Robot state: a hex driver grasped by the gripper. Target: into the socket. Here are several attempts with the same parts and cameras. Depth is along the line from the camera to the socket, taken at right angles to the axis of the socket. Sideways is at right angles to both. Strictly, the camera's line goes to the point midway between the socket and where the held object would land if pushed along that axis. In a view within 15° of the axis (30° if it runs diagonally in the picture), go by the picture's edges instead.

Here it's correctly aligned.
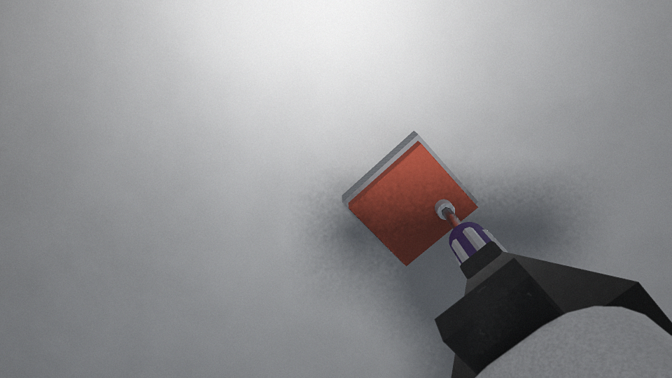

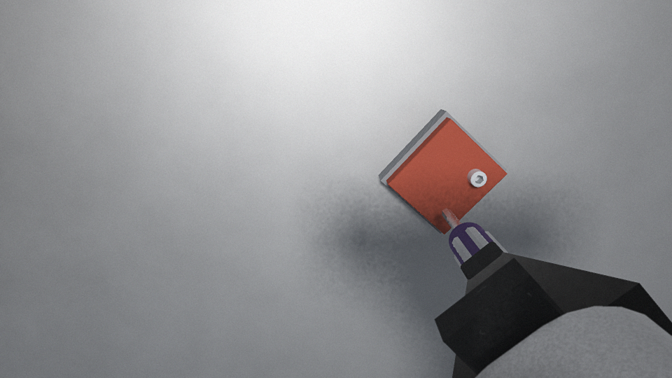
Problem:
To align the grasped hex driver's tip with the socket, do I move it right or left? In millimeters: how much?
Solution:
21.8 mm right
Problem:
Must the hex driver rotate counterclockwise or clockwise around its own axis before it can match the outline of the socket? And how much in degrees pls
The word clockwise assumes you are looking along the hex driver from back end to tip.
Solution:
14° counterclockwise
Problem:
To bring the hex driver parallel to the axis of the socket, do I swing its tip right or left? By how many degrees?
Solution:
0°
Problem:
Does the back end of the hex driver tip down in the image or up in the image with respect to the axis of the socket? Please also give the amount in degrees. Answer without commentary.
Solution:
0°
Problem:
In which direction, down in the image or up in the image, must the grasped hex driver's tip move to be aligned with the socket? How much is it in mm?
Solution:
10.7 mm up
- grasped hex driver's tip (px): (446, 212)

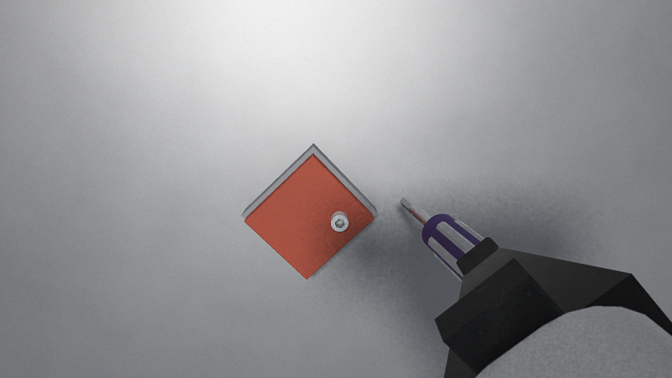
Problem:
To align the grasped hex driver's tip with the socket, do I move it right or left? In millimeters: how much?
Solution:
32.3 mm left
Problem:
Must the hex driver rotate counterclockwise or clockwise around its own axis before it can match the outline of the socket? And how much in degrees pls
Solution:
11° clockwise
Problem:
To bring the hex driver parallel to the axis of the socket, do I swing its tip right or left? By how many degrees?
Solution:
10° right
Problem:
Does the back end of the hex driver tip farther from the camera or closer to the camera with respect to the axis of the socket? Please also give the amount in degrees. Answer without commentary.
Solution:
10° farther
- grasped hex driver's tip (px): (404, 201)

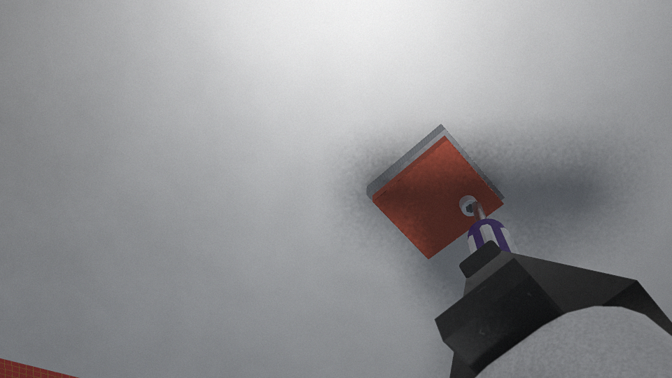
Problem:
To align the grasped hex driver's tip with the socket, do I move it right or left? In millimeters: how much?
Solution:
2.8 mm left
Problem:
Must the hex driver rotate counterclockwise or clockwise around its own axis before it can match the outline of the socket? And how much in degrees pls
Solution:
0°
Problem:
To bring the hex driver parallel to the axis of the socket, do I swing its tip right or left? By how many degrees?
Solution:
4° left
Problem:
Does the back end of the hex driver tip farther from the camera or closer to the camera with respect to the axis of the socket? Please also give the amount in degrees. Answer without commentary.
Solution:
4° closer
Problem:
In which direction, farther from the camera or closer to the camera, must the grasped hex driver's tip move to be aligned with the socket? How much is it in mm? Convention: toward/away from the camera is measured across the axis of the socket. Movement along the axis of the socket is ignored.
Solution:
0.3 mm farther
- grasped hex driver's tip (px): (476, 205)

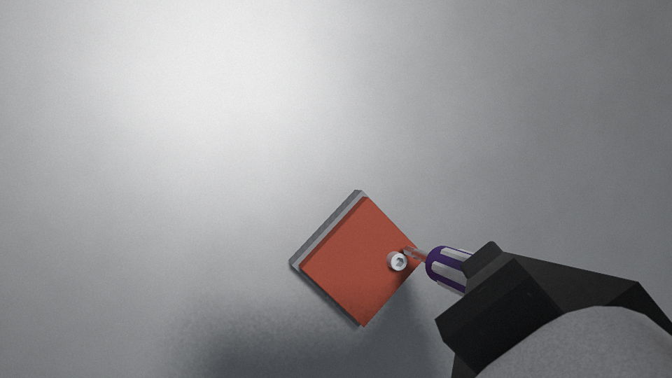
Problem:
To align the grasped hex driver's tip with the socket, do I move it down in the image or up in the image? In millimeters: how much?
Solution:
6.9 mm down
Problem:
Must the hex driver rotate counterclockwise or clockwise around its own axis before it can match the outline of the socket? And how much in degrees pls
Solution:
0°
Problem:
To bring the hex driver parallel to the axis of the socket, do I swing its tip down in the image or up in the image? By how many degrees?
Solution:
0°
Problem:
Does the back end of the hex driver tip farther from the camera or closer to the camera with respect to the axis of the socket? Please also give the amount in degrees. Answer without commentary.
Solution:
0°
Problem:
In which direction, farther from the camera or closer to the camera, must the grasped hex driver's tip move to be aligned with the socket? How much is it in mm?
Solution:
0.5 mm closer
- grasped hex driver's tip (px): (407, 250)
